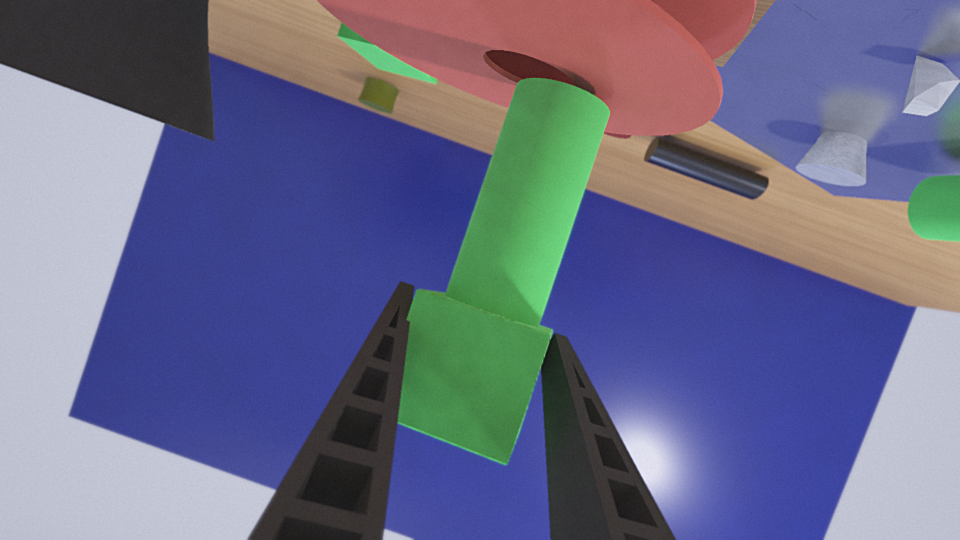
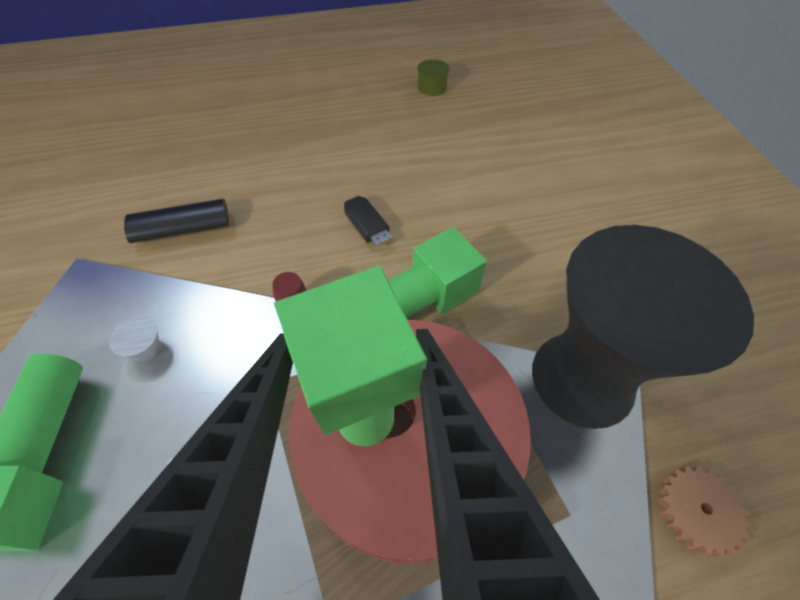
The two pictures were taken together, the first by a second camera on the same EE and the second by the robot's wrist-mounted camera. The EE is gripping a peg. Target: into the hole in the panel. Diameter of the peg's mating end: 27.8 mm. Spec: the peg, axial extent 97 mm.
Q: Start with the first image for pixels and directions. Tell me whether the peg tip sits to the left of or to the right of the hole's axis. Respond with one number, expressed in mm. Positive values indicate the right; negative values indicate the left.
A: 11.7
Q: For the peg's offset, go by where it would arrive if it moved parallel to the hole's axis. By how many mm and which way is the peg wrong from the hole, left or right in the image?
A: 11.7 mm right
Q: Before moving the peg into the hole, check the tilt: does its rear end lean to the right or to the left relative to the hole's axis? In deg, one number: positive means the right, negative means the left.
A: 1.2
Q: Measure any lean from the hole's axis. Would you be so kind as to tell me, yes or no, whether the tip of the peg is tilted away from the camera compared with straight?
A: Yes
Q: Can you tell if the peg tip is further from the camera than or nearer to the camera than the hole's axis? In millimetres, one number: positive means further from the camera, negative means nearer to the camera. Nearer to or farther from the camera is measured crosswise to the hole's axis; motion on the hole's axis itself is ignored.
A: -2.5
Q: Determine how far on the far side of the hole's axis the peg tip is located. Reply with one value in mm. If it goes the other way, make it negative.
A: -2.5
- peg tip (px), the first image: (562, 101)
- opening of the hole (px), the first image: (529, 73)
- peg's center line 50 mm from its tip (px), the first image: (506, 267)
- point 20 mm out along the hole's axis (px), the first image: (505, 139)
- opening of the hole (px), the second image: (387, 409)
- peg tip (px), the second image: (365, 416)
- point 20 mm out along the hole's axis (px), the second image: (387, 394)
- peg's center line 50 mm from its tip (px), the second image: (358, 382)
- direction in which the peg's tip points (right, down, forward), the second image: [-0.01, 0.49, 0.87]
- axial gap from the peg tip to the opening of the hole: 5.0 mm
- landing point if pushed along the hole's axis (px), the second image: (366, 420)
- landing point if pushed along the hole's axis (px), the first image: (568, 84)
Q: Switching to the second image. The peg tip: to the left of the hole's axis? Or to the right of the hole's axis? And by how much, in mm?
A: left, 11.2 mm
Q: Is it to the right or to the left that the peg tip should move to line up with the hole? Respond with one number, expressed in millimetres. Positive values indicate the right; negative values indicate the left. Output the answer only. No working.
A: 11.2
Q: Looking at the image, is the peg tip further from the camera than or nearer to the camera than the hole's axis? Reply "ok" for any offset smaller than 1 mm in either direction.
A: nearer
